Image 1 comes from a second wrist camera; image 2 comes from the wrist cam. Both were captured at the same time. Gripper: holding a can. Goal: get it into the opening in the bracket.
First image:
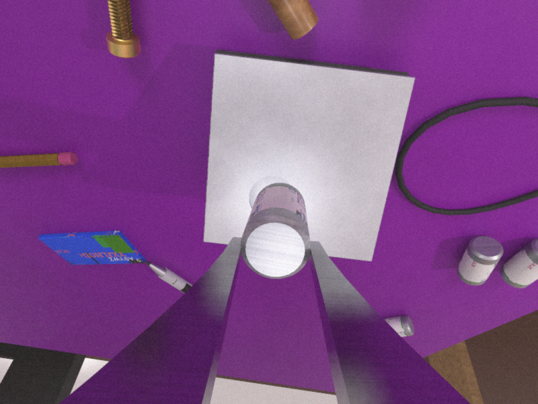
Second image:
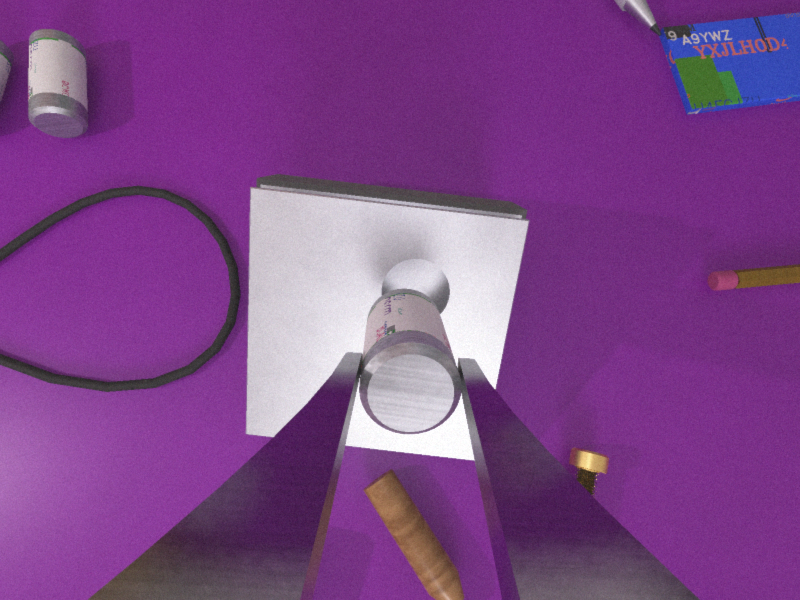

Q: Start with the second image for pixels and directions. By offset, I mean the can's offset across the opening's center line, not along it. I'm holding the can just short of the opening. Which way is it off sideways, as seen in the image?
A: Left.
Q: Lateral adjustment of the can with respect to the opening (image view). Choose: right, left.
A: Right
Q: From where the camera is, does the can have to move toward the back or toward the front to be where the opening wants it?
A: front
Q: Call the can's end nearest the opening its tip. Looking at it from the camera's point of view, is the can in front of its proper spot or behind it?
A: behind
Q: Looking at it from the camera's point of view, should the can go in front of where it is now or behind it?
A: front
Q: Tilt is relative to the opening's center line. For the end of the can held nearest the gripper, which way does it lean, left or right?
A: right
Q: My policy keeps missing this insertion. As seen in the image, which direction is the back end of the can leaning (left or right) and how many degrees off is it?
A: Right, 3 degrees
